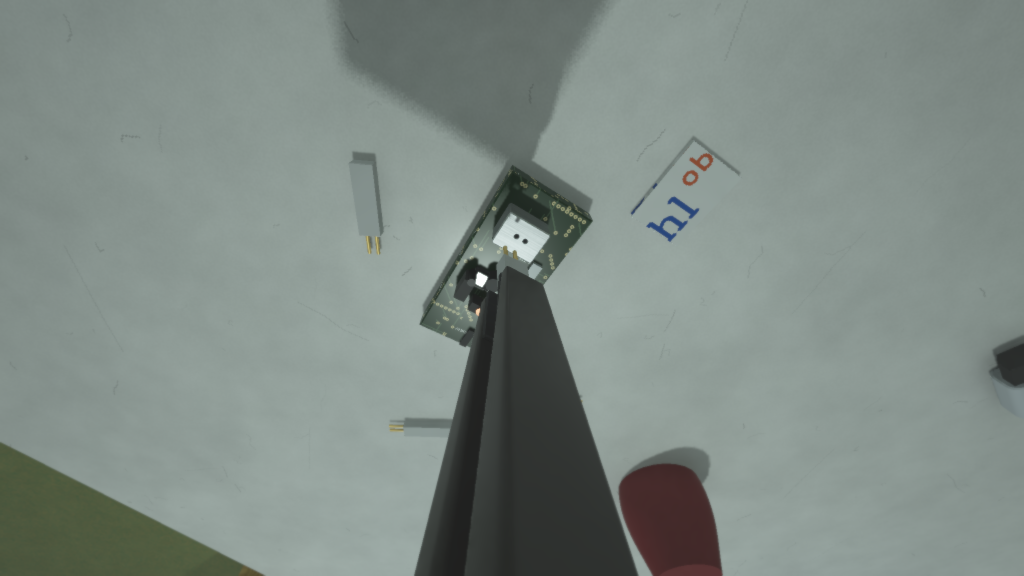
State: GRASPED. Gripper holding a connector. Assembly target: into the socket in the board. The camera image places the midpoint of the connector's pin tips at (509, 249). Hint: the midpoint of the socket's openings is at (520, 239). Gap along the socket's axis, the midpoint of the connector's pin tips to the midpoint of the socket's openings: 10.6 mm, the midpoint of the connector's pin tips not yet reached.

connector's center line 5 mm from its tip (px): (510, 258)
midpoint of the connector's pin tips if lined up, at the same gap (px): (521, 253)
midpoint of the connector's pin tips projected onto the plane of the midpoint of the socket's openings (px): (510, 235)
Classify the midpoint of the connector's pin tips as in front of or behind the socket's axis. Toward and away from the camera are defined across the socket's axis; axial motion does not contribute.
in front
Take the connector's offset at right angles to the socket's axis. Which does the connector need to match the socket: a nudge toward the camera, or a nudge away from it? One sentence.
It needs a nudge away from the camera.
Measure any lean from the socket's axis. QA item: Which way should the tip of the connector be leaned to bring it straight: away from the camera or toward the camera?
The tip should be leaned 5° away from the camera.
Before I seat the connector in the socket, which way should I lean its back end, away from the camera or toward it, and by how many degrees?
Toward the camera, by 5 degrees.
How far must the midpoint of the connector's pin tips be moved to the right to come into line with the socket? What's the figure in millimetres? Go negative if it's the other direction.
4
